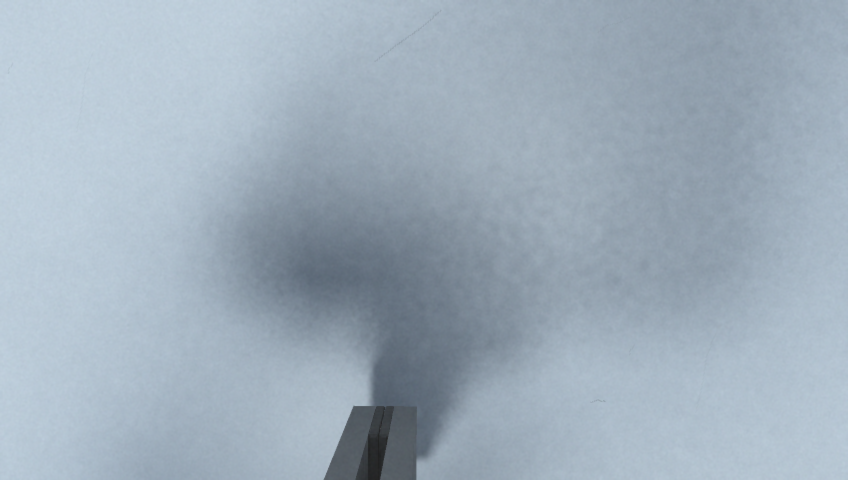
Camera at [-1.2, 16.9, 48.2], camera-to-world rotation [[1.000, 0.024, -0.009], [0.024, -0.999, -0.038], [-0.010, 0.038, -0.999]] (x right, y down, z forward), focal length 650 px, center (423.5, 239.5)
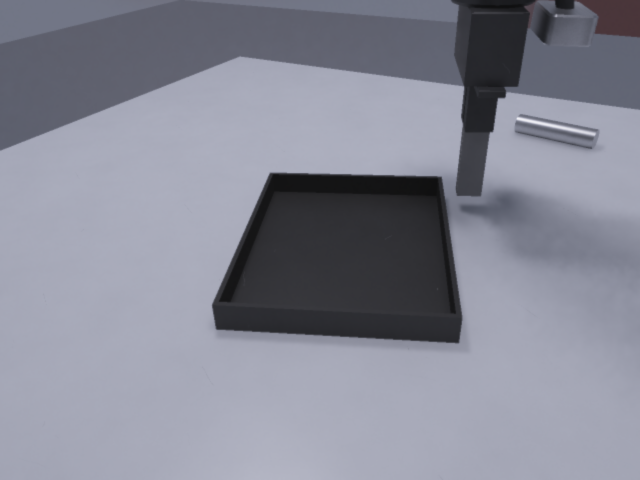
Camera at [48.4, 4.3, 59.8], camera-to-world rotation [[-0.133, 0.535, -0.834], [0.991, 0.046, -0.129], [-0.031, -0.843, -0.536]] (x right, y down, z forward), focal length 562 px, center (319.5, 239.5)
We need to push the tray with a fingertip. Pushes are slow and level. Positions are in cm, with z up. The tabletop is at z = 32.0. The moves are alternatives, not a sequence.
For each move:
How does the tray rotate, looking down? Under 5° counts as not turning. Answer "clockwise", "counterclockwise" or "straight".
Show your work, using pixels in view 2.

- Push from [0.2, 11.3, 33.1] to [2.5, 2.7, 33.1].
Center of mass: [346, 247]
Path: [468, 208] to [377, 216]
Looking along the push, its line passes 3.8 cm right of the center of mass.
Pushing on the right turns it counterclockwise.
Answer: counterclockwise

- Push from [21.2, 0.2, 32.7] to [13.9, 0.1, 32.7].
Center of mass: [346, 247]
Path: [326, 360] to [336, 293]
Looking along the push, its line passes 0.2 cm left of the center of mass.
That leaves almost no lever to turn it.
Answer: straight

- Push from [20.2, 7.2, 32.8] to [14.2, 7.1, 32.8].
Center of mass: [346, 247]
Path: [430, 355] to [426, 299]
Looking along the push, its line passes 6.7 cm right of the center of mass.
Pushing on the right turns it counterclockwise.
Answer: counterclockwise

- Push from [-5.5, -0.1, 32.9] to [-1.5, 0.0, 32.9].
Center of mass: [346, 247]
Path: [354, 180] to [351, 198]
Looking along the push, its line passes 0.1 cm right of the center of mass.
That leaves almost no lever to turn it.
Answer: straight

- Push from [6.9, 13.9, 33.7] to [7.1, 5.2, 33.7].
Center of mass: [346, 247]
Path: [507, 242] to [403, 238]
Looking along the push, its line passes 0.1 cm left of the center of mass.
That leaves almost no lever to turn it.
Answer: straight

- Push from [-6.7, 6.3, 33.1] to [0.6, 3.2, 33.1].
Center of mass: [346, 247]
Path: [415, 175] to [383, 207]
Looking along the push, its line passes 0.2 cm left of the center of mass.
That leaves almost no lever to turn it.
Answer: straight

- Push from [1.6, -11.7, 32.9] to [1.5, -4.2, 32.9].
Center of mass: [346, 247]
Path: [231, 208] to [306, 211]
Looking along the push, its line passes 5.6 cm left of the center of mass.
Pushing on the left turns it clockwise.
Answer: clockwise

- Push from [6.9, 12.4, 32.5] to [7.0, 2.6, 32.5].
Center of mass: [346, 247]
Path: [487, 252] to [372, 248]
The line of the push goes through the center of mass.
That leaves almost no lever to turn it.
Answer: straight
